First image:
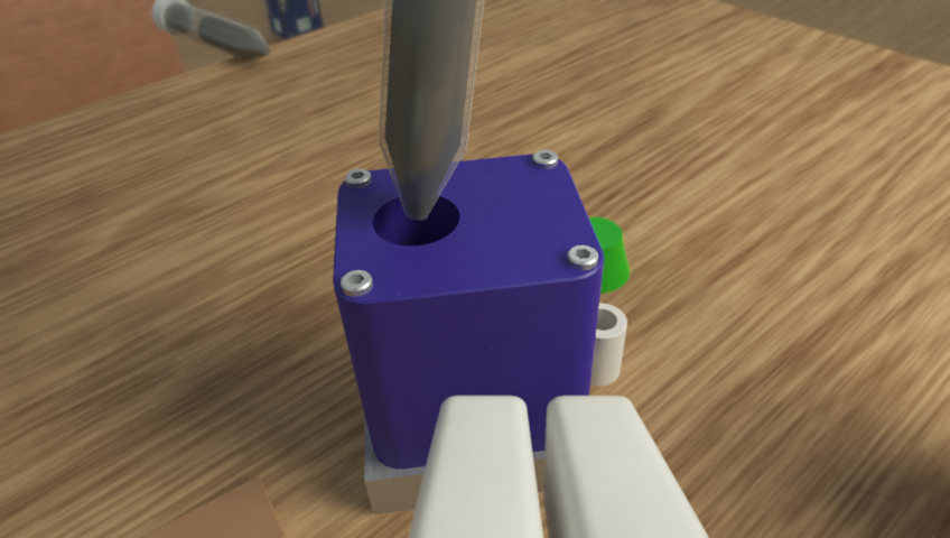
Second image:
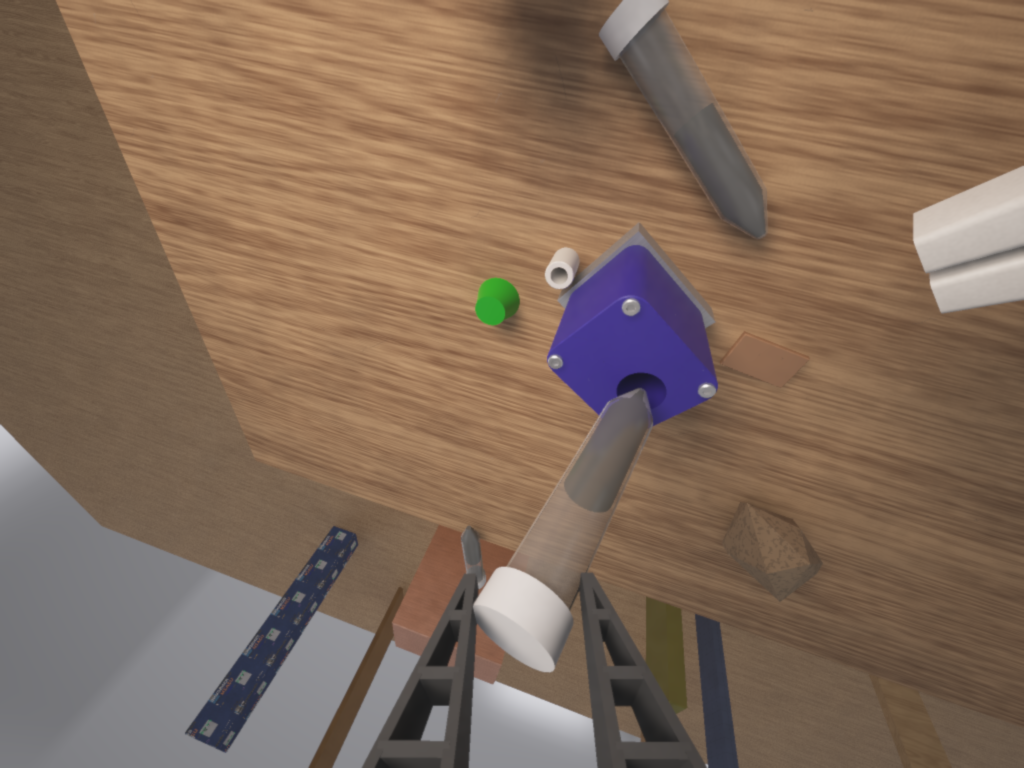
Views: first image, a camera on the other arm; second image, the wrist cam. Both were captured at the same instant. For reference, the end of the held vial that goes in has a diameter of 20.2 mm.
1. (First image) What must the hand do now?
Tilt the held vial's back end 11° left and 11° towards the camera, pivoting on its tip. Then guide it straight in.
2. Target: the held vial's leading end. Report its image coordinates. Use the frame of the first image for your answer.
(416, 215)
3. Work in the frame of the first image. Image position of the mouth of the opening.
(416, 218)
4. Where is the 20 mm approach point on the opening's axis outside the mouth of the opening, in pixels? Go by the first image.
(407, 146)
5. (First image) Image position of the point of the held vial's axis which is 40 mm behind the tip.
(430, 44)
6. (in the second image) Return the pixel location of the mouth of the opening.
(641, 392)
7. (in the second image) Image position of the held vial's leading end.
(640, 393)
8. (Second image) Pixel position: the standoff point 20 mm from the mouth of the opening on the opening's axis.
(640, 421)
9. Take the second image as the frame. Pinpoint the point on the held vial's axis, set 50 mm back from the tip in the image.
(599, 470)
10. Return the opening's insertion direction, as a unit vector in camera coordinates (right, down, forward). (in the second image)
[0.27, -0.59, 0.76]
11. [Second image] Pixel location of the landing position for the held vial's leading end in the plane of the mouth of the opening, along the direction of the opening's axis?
(640, 392)
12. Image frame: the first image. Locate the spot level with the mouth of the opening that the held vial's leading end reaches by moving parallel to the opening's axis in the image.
(416, 218)
